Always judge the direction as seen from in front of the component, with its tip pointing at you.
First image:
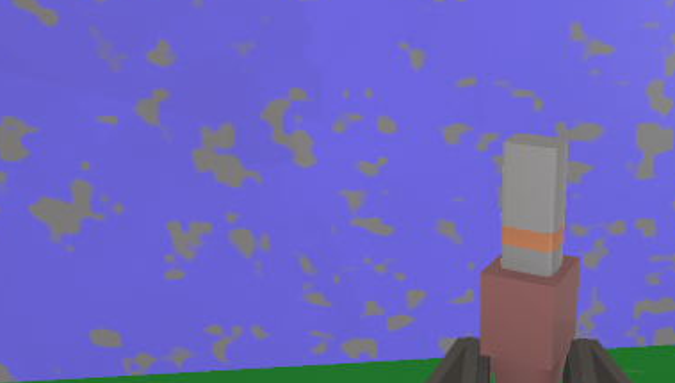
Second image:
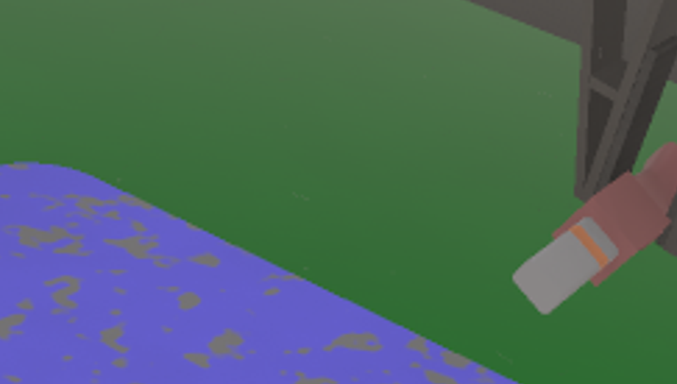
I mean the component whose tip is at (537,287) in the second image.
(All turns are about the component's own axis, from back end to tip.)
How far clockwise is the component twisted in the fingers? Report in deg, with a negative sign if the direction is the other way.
23
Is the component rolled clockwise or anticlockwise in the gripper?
clockwise
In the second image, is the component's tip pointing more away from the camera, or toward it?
toward
